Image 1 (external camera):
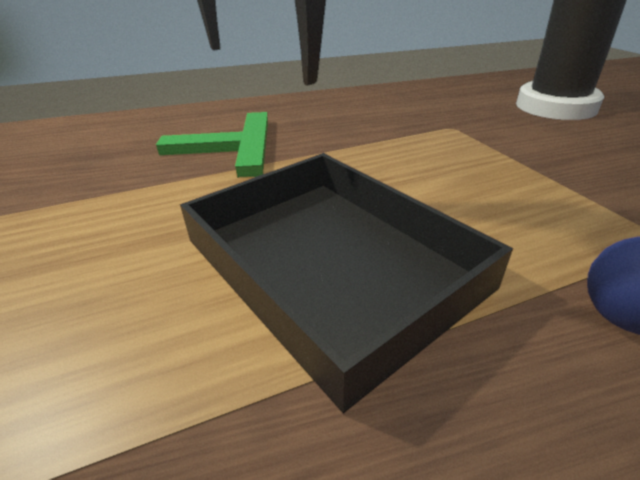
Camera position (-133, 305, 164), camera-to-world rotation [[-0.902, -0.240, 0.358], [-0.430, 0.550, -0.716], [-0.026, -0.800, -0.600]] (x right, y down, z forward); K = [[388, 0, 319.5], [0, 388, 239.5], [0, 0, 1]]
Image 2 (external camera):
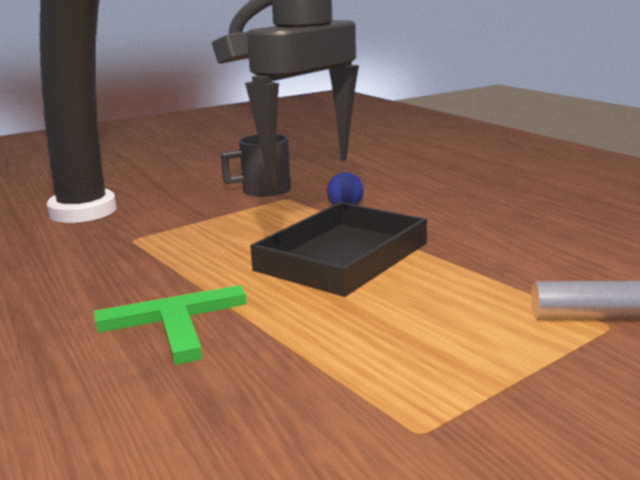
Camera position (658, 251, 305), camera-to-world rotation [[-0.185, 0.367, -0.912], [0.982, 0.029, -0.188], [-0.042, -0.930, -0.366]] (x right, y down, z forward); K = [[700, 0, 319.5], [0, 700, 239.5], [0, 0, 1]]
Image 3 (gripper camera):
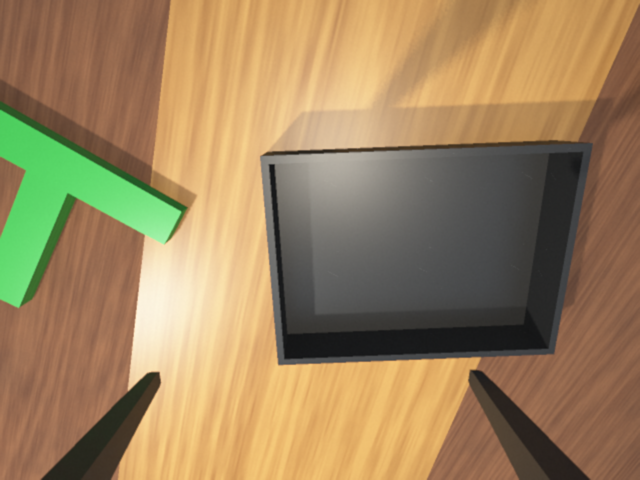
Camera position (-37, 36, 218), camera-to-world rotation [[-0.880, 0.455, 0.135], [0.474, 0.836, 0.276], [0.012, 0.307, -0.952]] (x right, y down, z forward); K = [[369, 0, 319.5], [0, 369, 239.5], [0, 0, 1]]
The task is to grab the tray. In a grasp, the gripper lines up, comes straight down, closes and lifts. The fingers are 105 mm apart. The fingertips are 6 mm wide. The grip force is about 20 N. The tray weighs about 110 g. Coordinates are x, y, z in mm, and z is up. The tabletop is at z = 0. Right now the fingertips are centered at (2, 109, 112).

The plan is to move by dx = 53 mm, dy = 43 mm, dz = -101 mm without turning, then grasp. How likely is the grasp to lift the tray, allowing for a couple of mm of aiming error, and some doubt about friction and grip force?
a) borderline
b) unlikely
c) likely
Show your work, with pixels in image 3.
Open fingertips: (194, 356) and (355, 355)
Their height above the table: 11 mm
Way in: clear.
Between the pads: nothing. They close 4 mm to the side of it.
Answer: b
